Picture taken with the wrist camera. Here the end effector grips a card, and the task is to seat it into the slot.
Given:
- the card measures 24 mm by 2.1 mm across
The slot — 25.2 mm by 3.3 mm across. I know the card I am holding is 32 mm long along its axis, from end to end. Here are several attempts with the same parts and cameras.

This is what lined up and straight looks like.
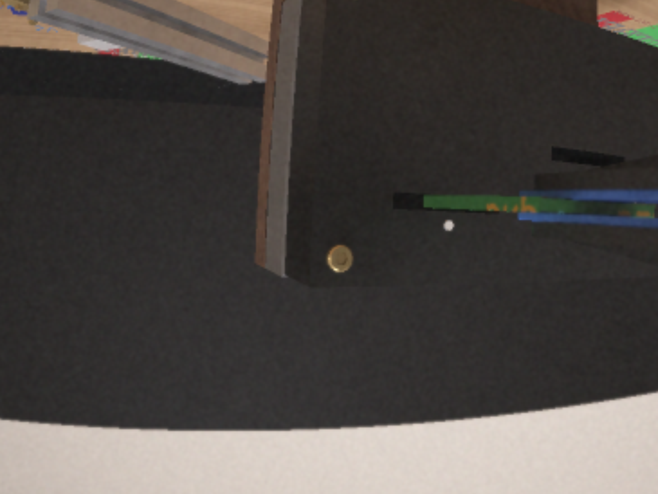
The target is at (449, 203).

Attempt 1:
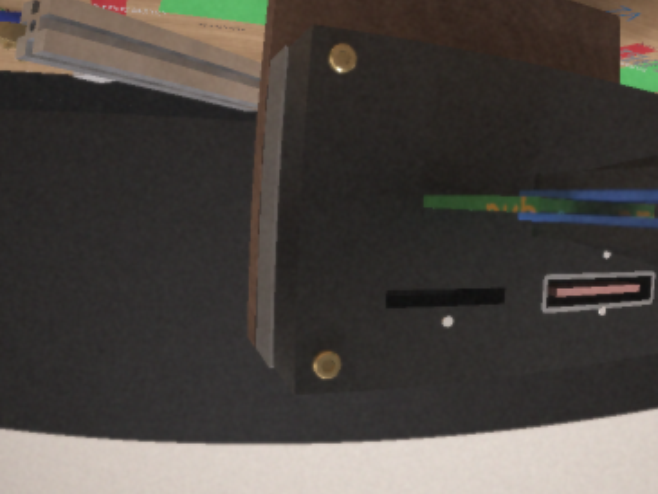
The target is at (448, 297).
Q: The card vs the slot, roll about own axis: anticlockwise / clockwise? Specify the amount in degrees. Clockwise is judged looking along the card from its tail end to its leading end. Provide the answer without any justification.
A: 0 degrees
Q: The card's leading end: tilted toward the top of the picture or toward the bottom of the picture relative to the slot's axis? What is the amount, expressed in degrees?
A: down, 1 degree
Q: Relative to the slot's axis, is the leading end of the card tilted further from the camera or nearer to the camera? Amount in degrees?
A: nearer, 2 degrees
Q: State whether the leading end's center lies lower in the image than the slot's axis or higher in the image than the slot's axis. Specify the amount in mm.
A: higher, 18.1 mm
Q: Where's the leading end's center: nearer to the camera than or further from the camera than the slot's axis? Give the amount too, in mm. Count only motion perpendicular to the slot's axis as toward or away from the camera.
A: further, 2.4 mm
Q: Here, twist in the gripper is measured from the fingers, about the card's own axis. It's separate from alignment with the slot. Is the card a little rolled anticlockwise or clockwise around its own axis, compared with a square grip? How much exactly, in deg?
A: 0 degrees
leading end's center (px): (479, 204)

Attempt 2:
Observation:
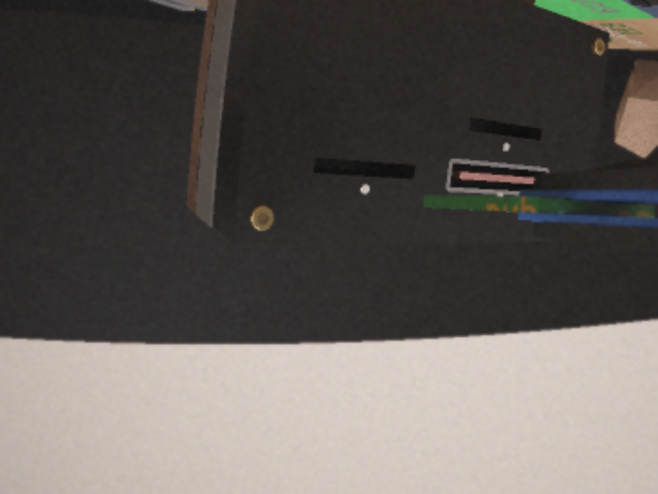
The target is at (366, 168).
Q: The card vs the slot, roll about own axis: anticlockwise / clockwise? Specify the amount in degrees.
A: 0 degrees
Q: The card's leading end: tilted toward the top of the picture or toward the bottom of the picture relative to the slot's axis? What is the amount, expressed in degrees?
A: down, 8 degrees
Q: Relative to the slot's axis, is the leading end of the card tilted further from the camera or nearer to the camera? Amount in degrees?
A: further, 8 degrees
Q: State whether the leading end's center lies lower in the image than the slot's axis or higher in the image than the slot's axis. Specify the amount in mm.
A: lower, 1.0 mm
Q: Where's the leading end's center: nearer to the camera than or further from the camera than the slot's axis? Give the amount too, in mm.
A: further, 9.0 mm
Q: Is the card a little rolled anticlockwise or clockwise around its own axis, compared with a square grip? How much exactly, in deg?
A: 0 degrees
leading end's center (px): (479, 204)

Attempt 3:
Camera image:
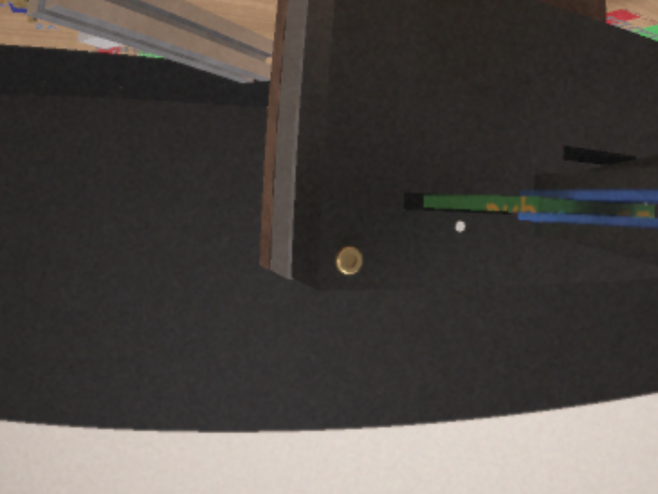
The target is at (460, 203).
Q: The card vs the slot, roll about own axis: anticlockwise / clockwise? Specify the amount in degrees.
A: 0 degrees
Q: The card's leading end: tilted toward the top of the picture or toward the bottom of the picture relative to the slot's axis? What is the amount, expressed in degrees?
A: 0 degrees
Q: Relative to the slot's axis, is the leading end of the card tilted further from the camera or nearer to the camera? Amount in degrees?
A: 0 degrees
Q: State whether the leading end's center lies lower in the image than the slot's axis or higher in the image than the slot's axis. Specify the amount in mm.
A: 0.0 mm
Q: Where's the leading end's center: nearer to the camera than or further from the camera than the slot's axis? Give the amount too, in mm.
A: nearer, 0.4 mm
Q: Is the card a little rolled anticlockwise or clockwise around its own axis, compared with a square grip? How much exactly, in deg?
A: 0 degrees
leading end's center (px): (479, 204)

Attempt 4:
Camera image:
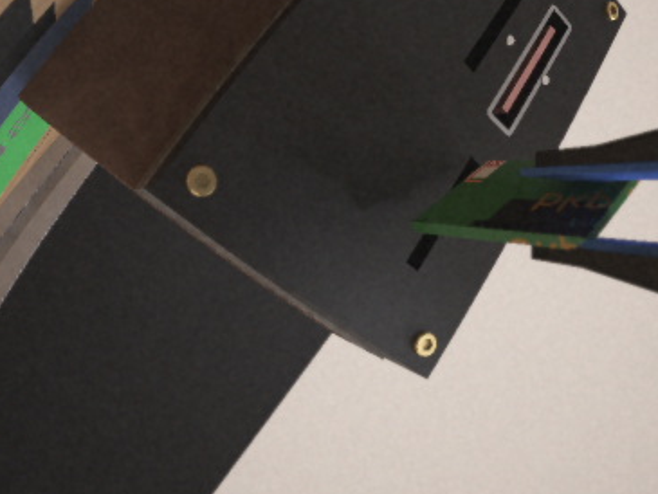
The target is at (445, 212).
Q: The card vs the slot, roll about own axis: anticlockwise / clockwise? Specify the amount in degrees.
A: clockwise, 26 degrees
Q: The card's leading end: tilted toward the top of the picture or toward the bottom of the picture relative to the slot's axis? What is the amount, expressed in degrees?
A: up, 1 degree
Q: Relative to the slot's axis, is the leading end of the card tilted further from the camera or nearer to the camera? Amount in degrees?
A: nearer, 15 degrees
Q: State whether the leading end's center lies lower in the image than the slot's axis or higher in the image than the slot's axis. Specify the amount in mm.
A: higher, 3.6 mm
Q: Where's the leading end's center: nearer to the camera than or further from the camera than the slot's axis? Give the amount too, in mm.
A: nearer, 3.5 mm
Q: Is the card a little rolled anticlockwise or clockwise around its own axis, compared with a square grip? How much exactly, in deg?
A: anticlockwise, 30 degrees
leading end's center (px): (453, 193)

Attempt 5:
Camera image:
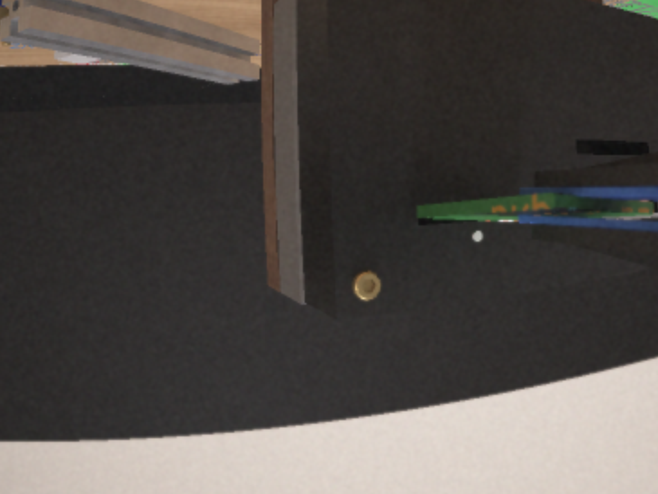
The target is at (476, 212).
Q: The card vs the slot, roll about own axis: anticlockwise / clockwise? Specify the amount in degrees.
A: clockwise, 5 degrees
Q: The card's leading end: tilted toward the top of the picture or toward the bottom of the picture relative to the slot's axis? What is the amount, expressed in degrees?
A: down, 4 degrees
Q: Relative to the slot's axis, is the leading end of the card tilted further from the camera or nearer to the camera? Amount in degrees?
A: nearer, 5 degrees
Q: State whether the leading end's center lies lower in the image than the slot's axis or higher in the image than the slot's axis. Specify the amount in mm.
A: lower, 0.4 mm
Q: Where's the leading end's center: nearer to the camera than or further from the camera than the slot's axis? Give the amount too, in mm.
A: nearer, 2.1 mm
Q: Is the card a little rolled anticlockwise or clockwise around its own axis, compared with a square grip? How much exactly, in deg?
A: 0 degrees
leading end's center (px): (470, 214)

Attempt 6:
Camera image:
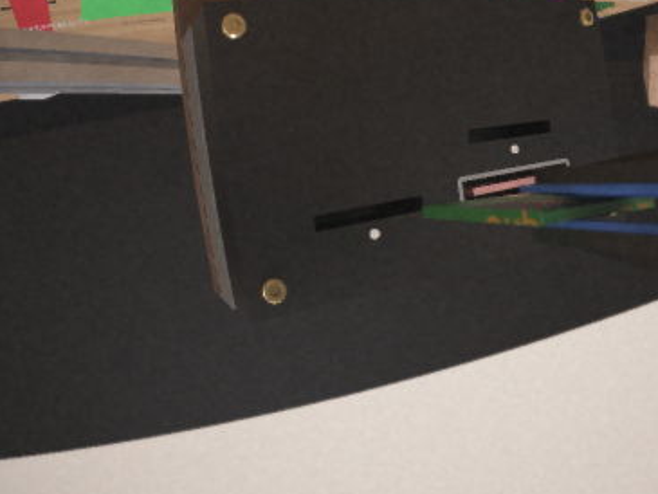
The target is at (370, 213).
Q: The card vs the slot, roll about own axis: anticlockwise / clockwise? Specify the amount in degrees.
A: clockwise, 4 degrees
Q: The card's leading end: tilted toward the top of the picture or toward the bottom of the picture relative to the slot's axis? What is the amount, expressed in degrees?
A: 0 degrees
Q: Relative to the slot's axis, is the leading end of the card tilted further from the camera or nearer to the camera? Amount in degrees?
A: 0 degrees
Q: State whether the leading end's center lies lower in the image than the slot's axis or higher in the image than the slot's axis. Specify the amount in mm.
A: higher, 2.6 mm
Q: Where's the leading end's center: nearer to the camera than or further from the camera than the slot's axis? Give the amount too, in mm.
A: further, 12.5 mm
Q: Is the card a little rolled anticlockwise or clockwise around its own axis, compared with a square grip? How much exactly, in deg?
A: anticlockwise, 9 degrees
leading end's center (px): (478, 204)

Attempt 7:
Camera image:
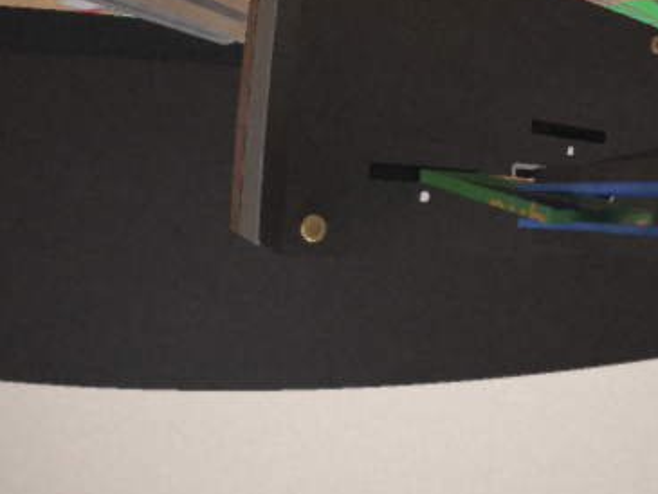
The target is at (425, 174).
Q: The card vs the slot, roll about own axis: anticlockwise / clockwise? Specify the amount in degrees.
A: 0 degrees
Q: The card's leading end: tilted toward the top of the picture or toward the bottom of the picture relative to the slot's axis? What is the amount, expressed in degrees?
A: up, 7 degrees
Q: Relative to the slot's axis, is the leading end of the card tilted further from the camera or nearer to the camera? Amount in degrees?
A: nearer, 3 degrees
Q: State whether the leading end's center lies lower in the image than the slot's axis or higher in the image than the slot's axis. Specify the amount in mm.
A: lower, 0.1 mm
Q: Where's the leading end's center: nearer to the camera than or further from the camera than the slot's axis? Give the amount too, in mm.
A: further, 2.9 mm
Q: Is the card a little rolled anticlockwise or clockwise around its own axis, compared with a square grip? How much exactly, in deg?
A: anticlockwise, 1 degree
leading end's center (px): (473, 179)
